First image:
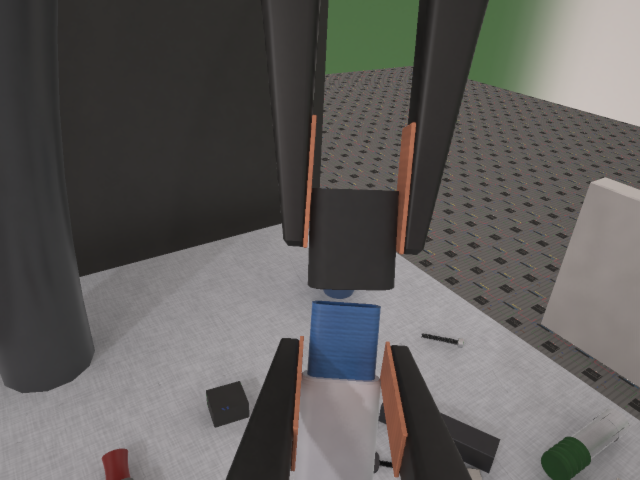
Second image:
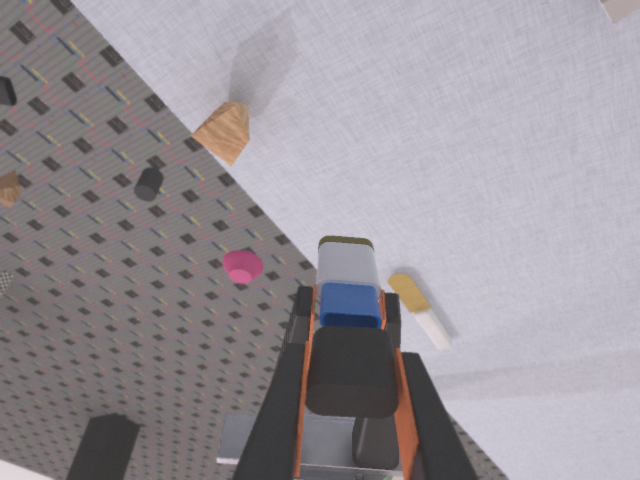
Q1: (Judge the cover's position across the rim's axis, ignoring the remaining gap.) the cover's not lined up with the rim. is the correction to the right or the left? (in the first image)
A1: to the left

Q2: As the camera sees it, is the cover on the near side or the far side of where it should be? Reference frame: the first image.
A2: the near side

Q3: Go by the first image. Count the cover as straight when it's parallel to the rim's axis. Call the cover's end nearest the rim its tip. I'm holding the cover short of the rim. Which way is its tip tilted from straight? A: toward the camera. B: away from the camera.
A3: B

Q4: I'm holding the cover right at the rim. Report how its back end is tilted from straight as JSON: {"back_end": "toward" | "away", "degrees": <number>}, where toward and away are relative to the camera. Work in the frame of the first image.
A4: {"back_end": "toward", "degrees": 2.4}

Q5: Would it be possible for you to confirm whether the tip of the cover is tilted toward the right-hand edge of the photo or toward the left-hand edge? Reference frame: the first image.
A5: It is tilted toward the right-hand edge.

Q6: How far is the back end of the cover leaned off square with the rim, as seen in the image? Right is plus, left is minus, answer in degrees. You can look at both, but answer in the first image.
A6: -2.1°

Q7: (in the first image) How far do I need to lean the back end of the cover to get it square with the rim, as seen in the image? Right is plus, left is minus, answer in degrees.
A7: 2.1°
